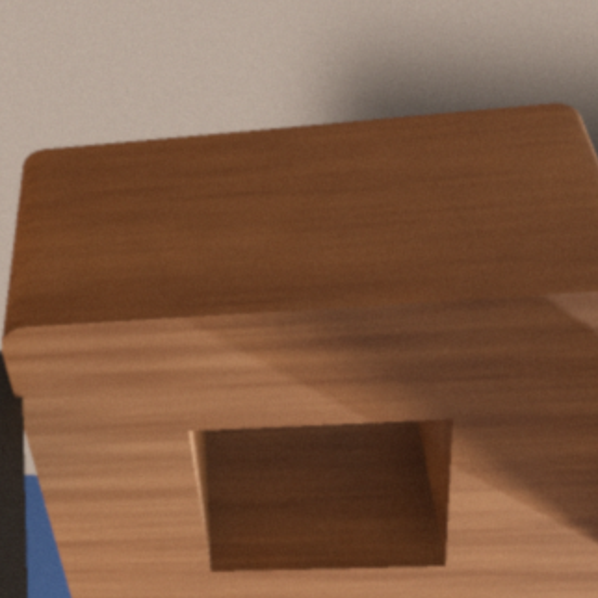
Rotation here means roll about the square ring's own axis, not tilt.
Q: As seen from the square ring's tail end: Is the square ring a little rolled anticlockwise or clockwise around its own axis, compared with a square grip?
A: Anticlockwise

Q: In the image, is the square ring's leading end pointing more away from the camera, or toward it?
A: Away

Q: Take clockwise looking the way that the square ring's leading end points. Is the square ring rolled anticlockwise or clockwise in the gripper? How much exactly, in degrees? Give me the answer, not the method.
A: 11.1° anticlockwise

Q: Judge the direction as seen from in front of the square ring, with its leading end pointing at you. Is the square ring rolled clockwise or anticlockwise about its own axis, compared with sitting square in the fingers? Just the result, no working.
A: Clockwise
